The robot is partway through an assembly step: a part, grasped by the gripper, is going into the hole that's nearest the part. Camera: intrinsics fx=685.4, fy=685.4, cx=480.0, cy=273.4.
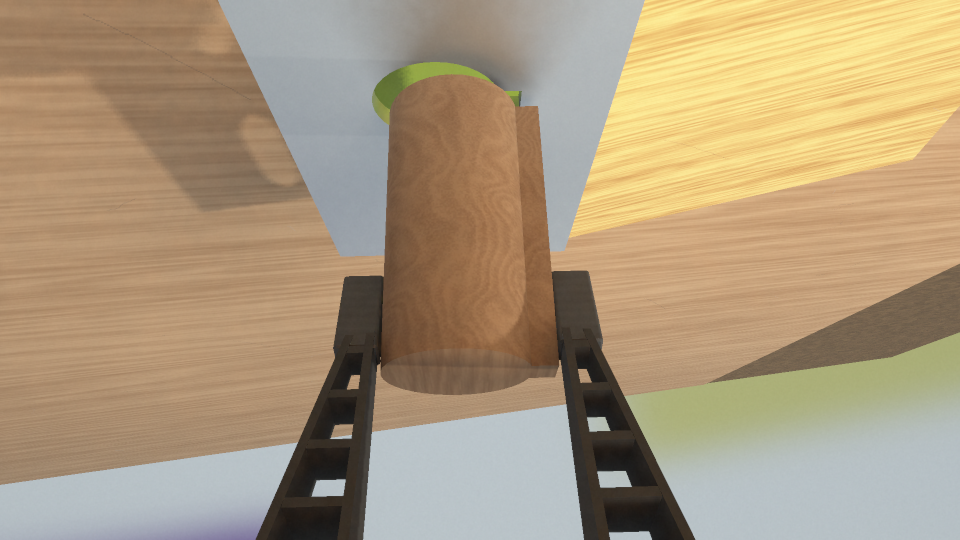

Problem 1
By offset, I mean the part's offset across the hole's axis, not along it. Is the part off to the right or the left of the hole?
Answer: It's off to the right.
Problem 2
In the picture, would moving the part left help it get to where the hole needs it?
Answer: Yes
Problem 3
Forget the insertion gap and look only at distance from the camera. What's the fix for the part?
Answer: Move it away from the camera.
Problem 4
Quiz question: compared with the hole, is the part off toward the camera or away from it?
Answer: Toward it
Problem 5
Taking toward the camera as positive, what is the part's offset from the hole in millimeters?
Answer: 1 mm
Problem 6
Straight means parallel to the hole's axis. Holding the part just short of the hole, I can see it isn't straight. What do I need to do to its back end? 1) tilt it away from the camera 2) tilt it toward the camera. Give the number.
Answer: 1
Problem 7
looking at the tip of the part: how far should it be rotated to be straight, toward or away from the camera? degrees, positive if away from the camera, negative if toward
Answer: -5°
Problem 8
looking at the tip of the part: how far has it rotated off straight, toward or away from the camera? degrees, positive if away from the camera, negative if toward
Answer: +5°
